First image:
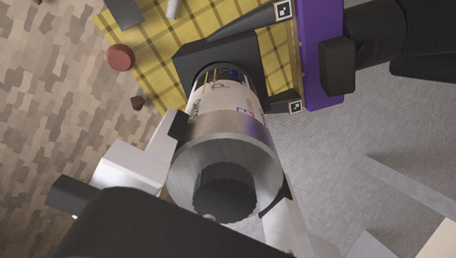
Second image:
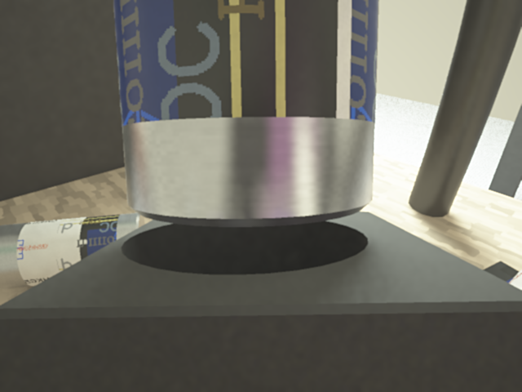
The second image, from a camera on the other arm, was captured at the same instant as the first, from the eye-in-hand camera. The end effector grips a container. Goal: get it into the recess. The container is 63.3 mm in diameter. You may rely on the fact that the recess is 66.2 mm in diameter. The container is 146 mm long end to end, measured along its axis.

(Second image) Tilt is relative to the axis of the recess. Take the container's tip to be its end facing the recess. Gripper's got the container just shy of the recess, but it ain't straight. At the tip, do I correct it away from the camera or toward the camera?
Toward
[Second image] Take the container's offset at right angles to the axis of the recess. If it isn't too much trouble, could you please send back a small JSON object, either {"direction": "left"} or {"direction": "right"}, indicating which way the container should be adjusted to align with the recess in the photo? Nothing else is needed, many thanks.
{"direction": "left"}
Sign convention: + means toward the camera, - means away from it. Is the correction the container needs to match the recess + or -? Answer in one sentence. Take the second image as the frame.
The correction is -.
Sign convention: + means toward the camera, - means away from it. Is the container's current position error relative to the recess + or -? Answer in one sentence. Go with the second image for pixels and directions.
The error is +.
